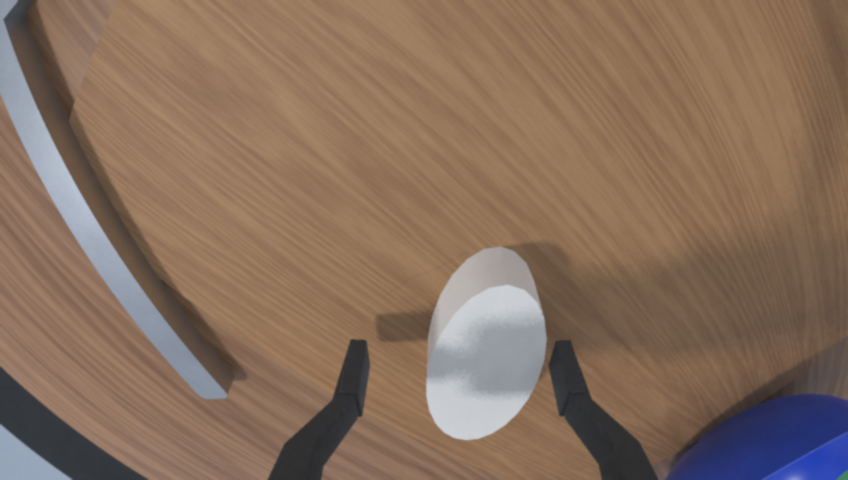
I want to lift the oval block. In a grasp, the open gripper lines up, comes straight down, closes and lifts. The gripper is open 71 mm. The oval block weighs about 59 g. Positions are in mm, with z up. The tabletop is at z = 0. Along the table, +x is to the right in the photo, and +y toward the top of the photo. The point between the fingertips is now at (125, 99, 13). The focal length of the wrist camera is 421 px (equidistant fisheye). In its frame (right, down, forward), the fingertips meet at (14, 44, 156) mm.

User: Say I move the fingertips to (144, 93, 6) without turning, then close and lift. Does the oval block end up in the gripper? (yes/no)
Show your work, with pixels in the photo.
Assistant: Open fingertips: (418, 351) and (588, 348)
Their height above the table: 6 mm
Way in: clear.
The fingers overlap it by 15 mm from their tips.
Width at the pads: 42 mm
Once gripped, the pads press on it head-on.
Weight: about 59 g
Center of mass: (481, 358), 1 mm horizontally from the middle of where it's gripped
The pads can hold that.
Answer: yes
